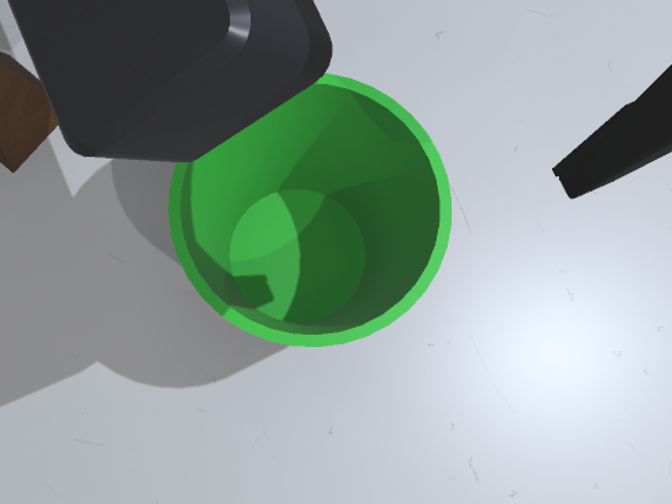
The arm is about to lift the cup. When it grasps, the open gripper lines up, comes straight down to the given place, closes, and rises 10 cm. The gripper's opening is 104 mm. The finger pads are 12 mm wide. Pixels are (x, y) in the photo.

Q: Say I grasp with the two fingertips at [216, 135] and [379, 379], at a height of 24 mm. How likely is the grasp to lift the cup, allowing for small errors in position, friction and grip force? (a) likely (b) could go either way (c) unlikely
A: a
